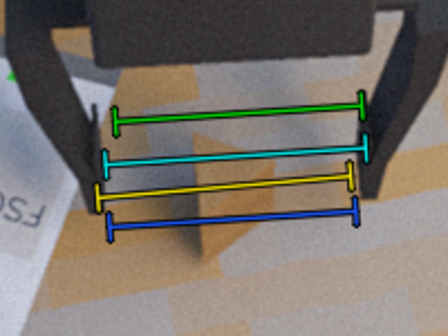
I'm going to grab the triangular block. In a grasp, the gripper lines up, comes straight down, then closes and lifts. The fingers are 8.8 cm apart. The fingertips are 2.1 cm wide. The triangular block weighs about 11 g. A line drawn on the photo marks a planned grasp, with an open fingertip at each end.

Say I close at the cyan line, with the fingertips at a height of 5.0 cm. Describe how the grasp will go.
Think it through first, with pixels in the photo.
Open fingertips: (105, 164) and (365, 148)
Way in: clear.
Between the pads: nothing. They close 1.0 cm short of it.
Answer: The fingers miss it, and close on air.
